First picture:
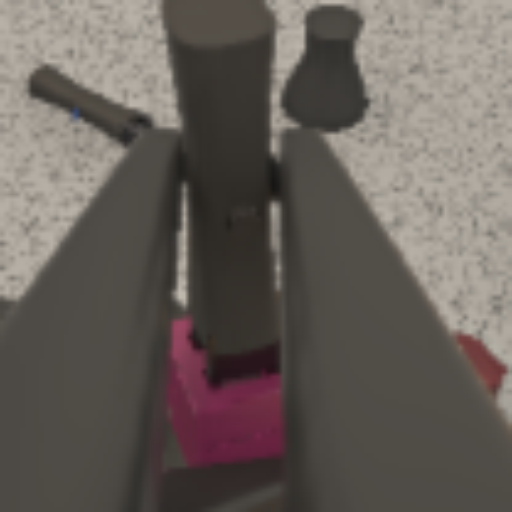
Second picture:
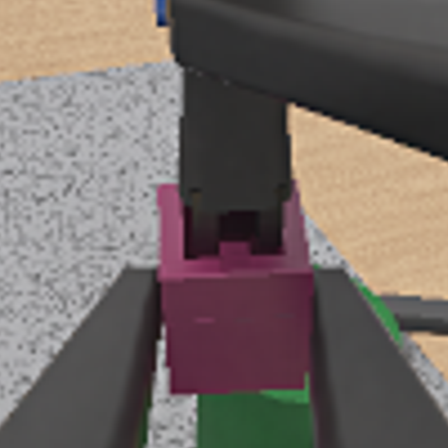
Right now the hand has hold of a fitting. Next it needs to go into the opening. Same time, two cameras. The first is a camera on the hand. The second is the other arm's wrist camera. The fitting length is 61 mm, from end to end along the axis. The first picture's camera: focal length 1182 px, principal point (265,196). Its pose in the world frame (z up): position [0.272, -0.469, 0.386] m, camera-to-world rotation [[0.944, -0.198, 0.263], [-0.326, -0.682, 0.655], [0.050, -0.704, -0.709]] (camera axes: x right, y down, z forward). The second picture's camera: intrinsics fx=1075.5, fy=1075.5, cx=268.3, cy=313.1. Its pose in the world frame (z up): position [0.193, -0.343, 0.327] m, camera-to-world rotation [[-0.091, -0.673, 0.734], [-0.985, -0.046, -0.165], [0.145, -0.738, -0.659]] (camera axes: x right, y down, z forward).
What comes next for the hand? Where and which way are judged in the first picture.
It's lined up and straight, so slide it straight in.
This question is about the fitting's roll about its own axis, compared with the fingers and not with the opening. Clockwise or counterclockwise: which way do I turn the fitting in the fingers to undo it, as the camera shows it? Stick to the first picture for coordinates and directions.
clockwise
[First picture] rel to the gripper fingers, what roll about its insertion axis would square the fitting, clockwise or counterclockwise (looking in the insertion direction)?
clockwise
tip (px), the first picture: (237,350)
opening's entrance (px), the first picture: (239,350)
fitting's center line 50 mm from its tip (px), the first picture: (221,83)
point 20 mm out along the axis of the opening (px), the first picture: (234,255)
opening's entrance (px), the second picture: (232,224)
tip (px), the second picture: (235,223)
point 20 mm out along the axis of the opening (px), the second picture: (230,102)
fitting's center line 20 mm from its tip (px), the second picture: (234,100)
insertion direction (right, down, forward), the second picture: [-0.01, 0.72, 0.70]
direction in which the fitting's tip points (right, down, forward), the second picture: [-0.02, 0.71, 0.70]
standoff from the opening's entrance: 0.6 mm
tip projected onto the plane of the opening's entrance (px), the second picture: (235,226)
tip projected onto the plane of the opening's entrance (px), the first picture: (237,352)
